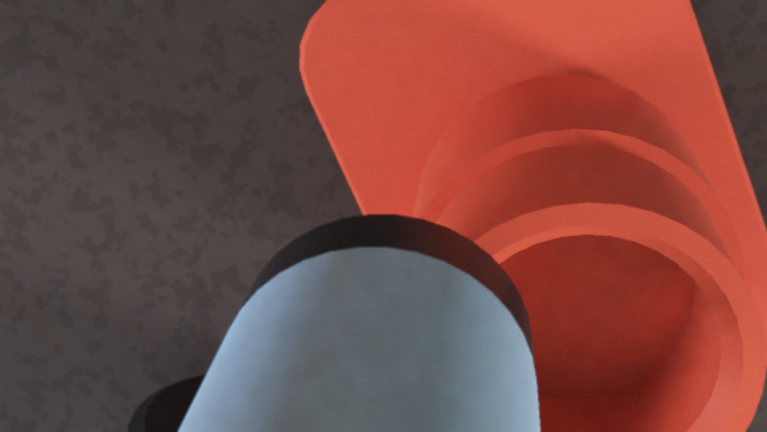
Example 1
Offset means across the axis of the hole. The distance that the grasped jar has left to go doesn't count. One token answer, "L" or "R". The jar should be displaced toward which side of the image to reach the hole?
R
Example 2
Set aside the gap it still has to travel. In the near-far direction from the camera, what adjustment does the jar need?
Move it farther from the camera.
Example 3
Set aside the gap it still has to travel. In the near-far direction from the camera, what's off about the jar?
It's too near the camera.
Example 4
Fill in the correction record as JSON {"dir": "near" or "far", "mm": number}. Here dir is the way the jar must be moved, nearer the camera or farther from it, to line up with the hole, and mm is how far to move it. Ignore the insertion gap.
{"dir": "far", "mm": 7.9}
